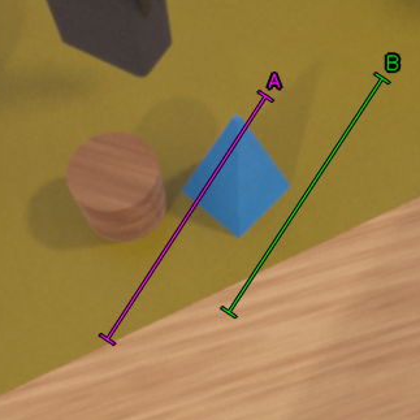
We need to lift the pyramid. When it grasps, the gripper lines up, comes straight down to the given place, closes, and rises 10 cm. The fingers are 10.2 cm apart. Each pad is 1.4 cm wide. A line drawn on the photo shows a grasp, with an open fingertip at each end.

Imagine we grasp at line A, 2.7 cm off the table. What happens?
It's held firmly, and lifts cleanly.
